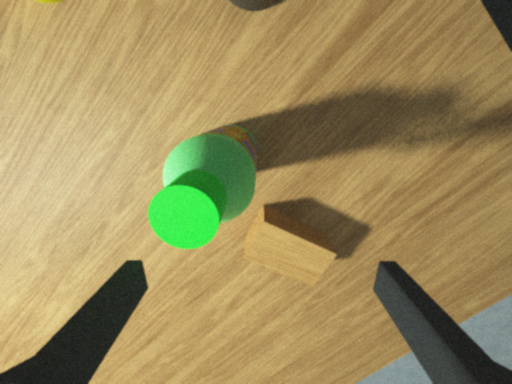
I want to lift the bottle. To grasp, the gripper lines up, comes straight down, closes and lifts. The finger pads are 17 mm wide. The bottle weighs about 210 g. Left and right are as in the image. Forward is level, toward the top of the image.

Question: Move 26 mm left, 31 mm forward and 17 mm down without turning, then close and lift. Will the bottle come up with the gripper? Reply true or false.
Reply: true

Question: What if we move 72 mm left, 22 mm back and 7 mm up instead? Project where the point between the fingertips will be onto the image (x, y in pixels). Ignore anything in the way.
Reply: (108, 320)

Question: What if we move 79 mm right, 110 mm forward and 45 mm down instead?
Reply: (423, 27)
